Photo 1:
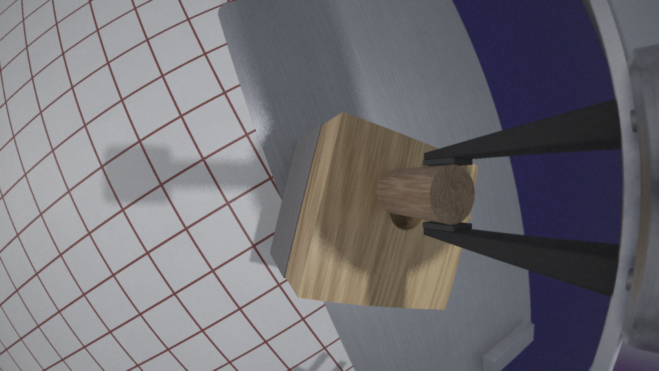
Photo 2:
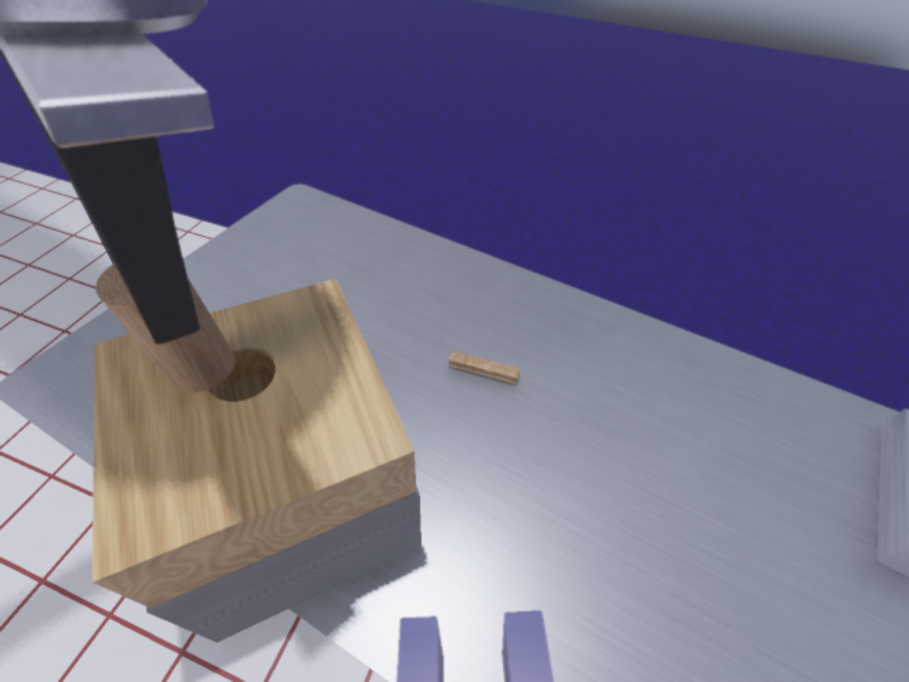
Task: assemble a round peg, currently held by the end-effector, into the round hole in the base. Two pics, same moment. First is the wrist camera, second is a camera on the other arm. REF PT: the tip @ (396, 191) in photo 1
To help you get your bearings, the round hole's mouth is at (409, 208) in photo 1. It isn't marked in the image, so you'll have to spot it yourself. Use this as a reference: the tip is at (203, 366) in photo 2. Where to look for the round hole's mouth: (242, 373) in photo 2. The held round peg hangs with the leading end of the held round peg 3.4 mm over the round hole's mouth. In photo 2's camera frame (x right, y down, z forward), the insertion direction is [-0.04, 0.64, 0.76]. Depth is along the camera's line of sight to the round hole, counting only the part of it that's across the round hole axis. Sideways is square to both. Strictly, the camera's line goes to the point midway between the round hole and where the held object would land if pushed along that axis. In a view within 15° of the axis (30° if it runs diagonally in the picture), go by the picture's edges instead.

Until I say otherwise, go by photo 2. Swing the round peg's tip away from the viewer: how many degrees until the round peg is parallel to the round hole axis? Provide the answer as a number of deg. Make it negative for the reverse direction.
0

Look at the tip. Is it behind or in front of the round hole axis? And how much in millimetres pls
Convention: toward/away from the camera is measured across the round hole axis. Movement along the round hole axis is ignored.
Behind, 9 mm

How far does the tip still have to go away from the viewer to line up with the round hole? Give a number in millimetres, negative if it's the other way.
-9

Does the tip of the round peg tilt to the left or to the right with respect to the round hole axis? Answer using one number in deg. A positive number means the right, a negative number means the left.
+3

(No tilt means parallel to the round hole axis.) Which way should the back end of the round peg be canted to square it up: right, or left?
It should be canted right.
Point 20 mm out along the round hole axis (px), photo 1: (430, 210)
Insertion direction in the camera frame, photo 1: [-0.31, -0.01, 0.95]
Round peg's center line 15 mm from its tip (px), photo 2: (186, 342)
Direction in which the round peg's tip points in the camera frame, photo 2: [-0.01, 0.62, 0.78]
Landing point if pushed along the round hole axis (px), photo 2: (206, 371)
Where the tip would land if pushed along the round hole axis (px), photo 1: (393, 191)
